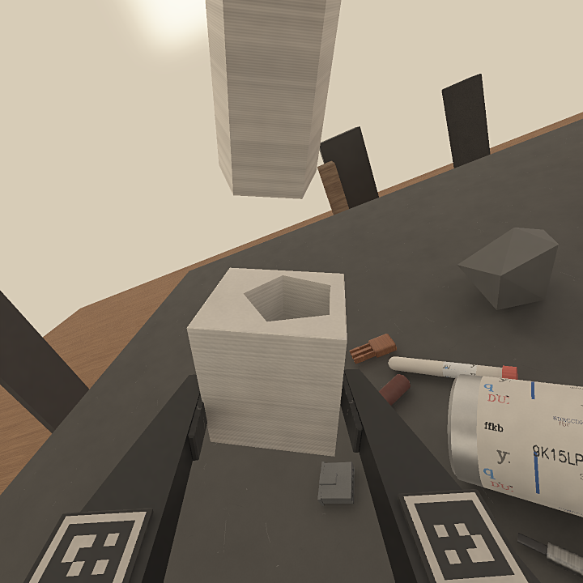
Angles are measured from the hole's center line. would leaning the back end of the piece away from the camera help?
yes

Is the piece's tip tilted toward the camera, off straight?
No.

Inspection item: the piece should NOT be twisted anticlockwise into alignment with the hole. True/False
False

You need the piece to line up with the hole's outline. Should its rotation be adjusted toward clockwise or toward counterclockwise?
It should be adjusted toward counterclockwise.

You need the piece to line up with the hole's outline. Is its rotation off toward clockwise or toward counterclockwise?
It's off toward clockwise.

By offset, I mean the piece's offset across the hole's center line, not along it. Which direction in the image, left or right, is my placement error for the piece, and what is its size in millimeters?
Left, 5.1 mm

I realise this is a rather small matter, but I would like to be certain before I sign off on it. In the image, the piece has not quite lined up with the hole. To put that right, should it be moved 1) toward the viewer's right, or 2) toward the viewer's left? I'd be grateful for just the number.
1

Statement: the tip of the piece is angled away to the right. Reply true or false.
false

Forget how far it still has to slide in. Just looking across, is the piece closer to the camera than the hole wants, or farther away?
farther away

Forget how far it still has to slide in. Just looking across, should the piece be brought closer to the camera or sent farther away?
closer

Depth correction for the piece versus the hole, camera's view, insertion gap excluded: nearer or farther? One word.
nearer
